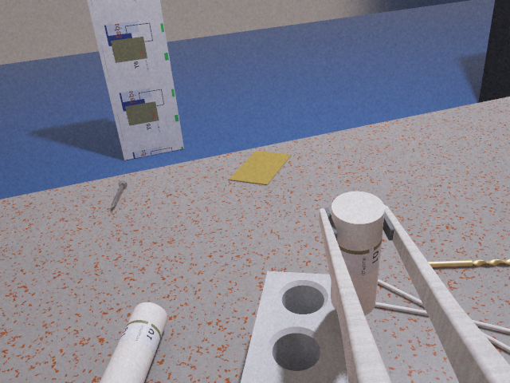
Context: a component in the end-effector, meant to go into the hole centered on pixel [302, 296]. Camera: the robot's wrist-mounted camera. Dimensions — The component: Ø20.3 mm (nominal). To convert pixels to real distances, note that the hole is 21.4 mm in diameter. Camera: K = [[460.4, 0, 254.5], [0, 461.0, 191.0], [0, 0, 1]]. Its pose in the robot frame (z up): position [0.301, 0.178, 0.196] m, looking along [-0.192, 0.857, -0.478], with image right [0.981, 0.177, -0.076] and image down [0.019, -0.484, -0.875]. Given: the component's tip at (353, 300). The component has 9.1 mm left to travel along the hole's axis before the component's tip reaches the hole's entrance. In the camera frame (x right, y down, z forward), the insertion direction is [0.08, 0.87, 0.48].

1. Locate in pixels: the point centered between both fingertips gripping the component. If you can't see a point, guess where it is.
(352, 211)
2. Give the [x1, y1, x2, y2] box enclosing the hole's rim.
[281, 282, 324, 311]
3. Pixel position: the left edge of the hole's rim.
(281, 295)
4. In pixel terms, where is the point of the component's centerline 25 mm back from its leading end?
(355, 262)
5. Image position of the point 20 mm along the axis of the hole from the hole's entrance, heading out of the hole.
(301, 264)
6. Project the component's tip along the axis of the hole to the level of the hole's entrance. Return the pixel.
(352, 315)
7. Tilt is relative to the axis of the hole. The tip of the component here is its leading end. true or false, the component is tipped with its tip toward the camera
false
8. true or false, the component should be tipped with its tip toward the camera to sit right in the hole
true
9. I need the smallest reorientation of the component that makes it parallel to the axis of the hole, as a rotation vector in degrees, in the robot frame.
[-8, 0, 0]
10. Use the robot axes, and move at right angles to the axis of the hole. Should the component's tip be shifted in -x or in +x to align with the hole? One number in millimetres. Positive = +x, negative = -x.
-24.4
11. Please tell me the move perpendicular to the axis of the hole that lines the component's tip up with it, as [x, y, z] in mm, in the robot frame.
[-24.4, 11.1, 0.0]
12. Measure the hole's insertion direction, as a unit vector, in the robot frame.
[0.00, 0.00, -1.00]
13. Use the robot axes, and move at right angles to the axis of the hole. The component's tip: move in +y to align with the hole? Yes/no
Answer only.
Yes
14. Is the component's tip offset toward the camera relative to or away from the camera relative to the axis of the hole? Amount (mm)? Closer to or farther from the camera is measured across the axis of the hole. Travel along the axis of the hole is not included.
Toward, 12.2 mm
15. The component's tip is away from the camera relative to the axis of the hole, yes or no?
No
